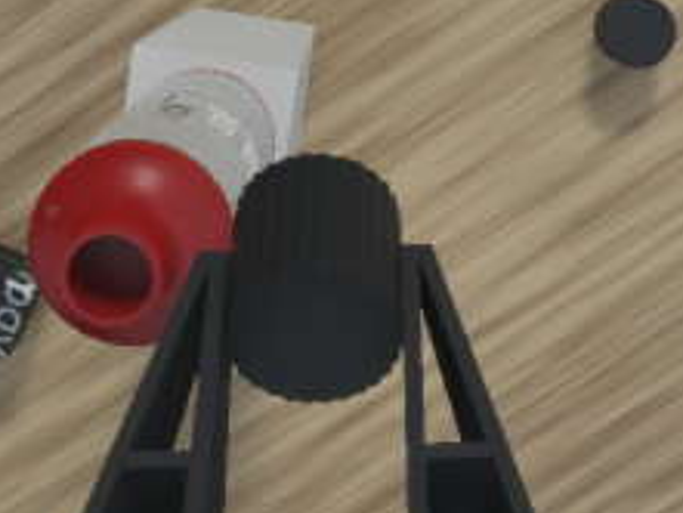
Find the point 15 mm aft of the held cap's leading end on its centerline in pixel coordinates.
(313, 328)

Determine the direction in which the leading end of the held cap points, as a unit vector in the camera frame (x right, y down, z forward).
[-0.01, -0.61, 0.79]

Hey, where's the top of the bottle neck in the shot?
(109, 277)

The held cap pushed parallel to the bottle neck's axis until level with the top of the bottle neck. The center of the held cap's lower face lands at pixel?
(319, 207)

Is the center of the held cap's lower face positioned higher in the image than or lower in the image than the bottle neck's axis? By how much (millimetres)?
Higher, 6.7 mm

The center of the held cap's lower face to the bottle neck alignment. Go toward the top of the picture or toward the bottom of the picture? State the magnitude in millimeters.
Down, 6.7 mm

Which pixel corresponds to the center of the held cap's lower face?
(317, 219)

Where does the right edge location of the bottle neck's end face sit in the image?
(161, 277)

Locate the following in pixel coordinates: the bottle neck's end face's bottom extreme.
(110, 328)

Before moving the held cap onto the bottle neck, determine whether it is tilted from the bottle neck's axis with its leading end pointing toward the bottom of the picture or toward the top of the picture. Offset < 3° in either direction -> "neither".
Up
